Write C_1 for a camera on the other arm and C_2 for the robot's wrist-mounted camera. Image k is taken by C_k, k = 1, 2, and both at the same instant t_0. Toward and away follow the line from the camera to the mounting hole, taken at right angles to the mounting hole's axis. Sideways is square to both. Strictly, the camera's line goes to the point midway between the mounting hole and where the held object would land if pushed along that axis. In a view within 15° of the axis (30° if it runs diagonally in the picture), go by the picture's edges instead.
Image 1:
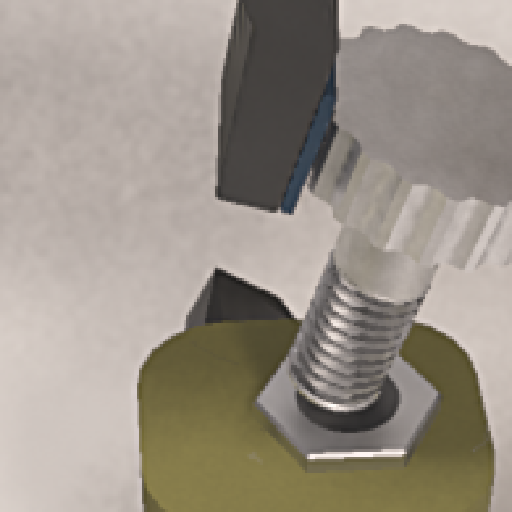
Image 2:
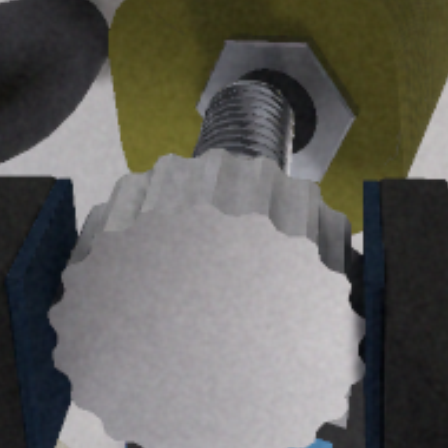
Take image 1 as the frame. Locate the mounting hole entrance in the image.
(348, 396)
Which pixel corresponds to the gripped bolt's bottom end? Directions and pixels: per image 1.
(332, 377)
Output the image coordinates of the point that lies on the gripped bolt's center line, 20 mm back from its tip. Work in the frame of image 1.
(387, 254)
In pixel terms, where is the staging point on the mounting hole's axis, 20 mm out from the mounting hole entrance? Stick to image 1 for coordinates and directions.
(355, 265)
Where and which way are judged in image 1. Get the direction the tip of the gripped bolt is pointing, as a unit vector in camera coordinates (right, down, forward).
[-0.29, 0.61, 0.74]
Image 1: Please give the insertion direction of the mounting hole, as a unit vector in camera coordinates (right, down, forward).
[-0.02, 0.67, 0.74]
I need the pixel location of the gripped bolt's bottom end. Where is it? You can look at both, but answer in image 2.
(249, 118)
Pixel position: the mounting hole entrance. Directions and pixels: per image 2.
(271, 113)
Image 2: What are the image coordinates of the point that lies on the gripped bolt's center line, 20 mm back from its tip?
(232, 209)
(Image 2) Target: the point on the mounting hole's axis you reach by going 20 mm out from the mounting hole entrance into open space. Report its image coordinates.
(211, 190)
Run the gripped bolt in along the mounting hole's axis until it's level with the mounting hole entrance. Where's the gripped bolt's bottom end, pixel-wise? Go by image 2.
(257, 109)
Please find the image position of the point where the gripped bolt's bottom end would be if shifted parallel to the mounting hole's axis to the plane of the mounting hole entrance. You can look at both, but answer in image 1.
(331, 395)
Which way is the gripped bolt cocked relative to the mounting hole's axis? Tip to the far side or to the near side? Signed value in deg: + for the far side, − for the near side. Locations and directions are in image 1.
2
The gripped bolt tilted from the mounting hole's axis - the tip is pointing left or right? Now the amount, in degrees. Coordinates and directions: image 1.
16° left
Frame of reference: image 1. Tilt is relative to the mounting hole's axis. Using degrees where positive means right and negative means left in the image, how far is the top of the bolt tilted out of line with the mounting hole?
16°
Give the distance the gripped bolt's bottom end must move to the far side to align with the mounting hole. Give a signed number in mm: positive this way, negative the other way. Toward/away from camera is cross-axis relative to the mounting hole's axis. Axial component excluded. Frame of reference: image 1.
-0.2
